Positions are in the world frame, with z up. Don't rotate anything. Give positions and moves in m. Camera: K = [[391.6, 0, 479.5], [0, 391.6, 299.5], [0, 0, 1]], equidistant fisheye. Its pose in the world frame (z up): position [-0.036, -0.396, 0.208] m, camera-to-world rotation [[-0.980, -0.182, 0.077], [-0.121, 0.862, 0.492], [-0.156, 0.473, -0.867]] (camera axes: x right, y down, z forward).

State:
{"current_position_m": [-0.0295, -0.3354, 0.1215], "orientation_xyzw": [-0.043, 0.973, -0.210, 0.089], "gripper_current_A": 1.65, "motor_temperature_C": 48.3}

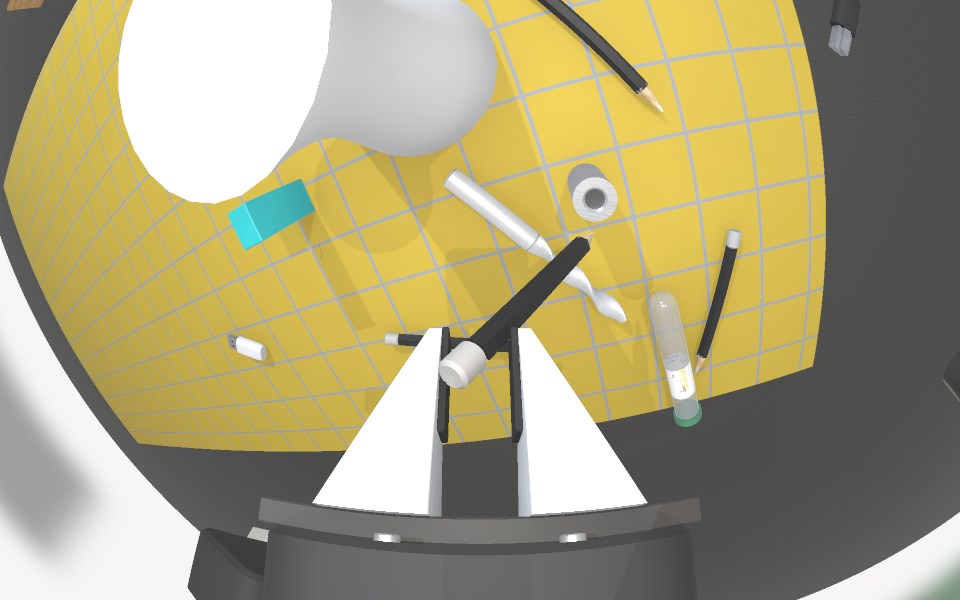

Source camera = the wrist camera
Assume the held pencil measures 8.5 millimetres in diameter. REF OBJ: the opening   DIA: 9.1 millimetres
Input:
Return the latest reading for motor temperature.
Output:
48.3 C
